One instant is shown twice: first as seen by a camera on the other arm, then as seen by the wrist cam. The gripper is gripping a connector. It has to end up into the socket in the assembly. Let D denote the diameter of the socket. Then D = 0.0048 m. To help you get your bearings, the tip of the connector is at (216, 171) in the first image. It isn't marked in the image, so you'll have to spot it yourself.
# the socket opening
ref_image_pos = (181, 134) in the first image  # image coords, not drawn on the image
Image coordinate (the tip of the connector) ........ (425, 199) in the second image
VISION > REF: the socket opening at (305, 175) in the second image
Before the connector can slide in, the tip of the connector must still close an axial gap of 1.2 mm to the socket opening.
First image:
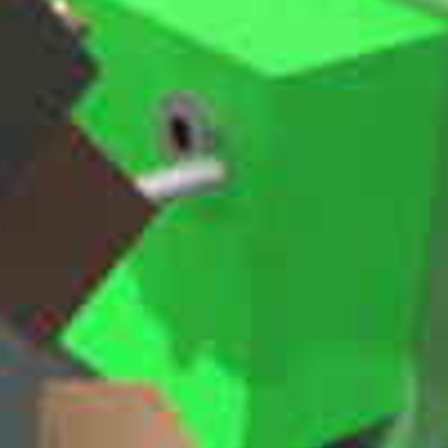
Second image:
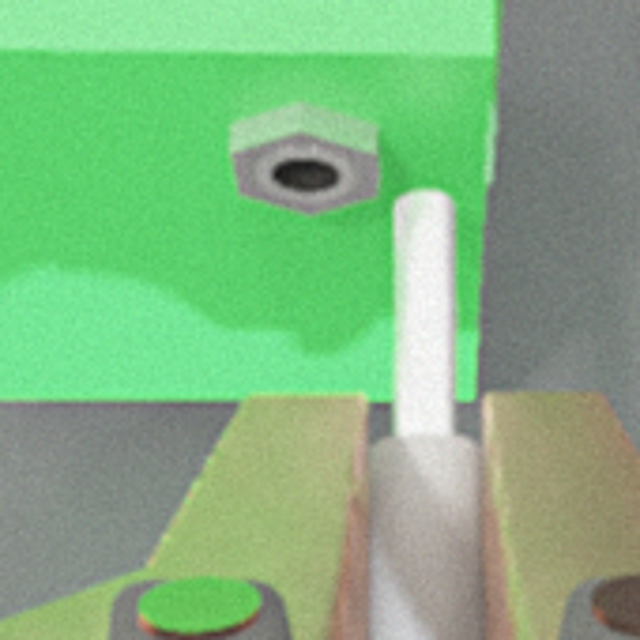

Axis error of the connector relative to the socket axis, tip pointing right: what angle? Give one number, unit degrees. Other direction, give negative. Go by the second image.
-1

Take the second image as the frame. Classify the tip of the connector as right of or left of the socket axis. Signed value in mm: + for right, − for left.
8

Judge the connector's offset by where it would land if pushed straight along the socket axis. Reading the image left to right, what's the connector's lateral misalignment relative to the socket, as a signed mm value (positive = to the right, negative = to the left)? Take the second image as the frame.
+8 mm
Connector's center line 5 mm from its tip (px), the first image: (181, 183)
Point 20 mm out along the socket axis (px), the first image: (34, 176)
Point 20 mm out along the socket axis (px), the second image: (289, 457)
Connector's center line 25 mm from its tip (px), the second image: (425, 565)
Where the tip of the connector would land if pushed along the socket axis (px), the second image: (425, 184)
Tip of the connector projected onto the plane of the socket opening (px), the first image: (225, 169)

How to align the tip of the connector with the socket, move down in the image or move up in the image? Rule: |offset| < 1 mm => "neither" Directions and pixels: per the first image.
Up

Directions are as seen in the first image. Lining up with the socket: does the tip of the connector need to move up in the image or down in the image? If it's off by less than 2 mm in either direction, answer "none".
Up
